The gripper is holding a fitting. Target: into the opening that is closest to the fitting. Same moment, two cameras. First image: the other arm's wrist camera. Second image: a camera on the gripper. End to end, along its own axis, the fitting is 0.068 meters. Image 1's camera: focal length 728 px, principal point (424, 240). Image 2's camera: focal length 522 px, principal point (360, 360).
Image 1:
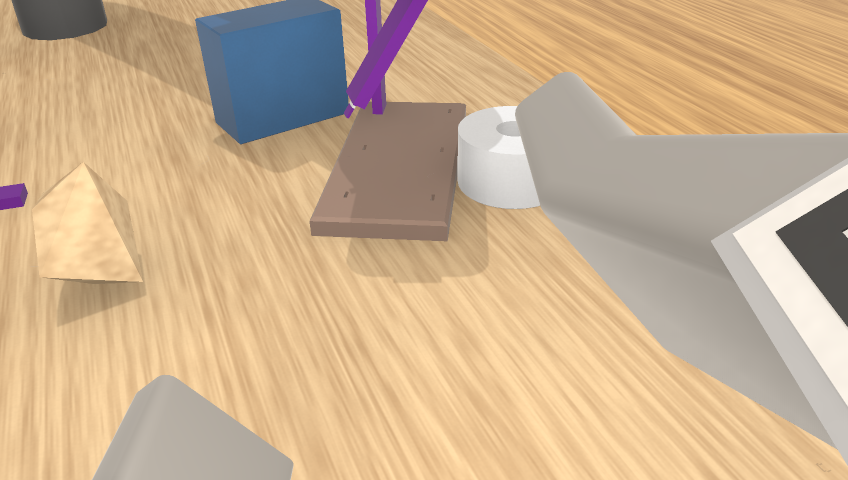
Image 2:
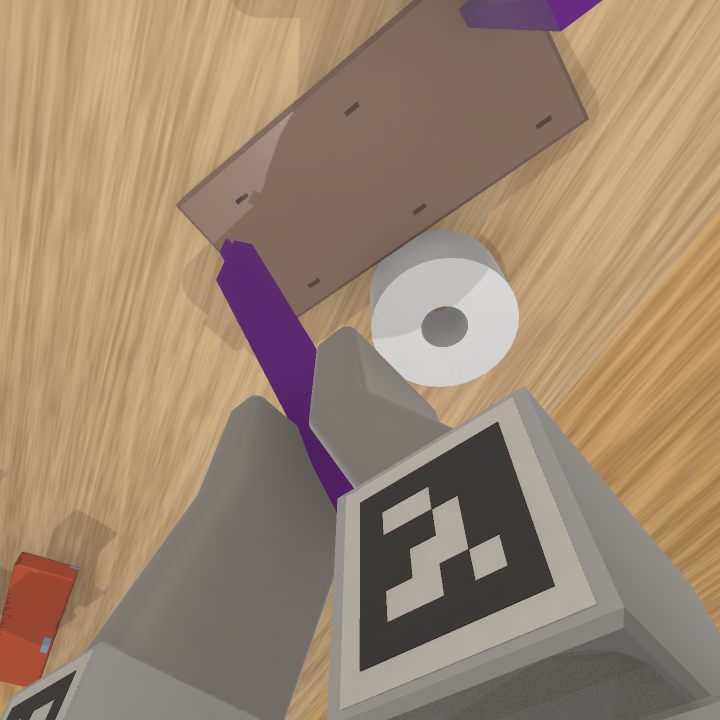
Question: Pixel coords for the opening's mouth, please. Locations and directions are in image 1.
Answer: (346, 194)
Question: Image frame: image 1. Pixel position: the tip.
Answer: (346, 115)
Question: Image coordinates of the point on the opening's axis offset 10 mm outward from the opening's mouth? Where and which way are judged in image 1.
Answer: (343, 168)
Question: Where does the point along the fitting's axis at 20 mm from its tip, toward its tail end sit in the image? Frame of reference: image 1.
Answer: (378, 60)
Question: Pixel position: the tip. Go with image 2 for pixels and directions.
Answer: (224, 245)
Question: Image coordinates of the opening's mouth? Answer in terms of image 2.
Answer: (241, 198)
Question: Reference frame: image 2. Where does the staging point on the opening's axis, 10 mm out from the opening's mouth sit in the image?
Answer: (234, 210)
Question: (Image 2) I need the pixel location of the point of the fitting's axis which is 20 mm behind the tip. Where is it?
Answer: (259, 307)
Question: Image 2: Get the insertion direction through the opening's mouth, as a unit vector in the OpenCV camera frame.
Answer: [0.00, -0.54, 0.84]
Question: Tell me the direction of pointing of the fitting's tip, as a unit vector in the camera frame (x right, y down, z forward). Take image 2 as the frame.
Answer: [-0.47, -0.70, 0.53]
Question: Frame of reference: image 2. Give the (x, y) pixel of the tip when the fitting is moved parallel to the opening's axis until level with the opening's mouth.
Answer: (248, 206)
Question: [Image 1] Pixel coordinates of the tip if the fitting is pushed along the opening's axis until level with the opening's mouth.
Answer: (353, 194)
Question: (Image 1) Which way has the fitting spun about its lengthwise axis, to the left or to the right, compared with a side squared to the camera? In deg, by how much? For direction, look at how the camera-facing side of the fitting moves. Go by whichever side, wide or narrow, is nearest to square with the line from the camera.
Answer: Unclear from this view: somewhere between 3 deg left and 38 deg right. A closer look or another angle would help.
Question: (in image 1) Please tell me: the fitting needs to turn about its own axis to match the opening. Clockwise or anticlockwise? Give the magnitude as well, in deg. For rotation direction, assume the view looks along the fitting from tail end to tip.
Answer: 25 deg clockwise
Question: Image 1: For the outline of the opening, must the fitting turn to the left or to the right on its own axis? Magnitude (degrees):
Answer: 25 deg left
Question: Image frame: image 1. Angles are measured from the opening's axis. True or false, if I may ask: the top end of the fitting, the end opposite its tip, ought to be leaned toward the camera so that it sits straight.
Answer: True
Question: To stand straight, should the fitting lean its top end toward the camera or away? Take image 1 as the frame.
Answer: toward
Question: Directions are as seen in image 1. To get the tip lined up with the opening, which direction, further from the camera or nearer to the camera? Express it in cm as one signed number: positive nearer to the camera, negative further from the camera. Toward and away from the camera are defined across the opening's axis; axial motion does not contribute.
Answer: -0.05
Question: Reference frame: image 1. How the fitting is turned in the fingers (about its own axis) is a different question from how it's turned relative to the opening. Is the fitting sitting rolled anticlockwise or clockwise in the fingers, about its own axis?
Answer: anticlockwise
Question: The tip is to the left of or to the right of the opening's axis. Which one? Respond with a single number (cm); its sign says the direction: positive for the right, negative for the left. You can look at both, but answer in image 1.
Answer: 0.24
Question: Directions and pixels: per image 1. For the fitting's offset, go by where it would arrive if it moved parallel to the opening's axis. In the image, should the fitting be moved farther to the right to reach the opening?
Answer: No
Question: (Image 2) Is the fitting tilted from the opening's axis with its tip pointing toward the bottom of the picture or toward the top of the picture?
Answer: up
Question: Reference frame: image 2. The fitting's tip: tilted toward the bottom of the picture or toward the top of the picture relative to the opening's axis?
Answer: up
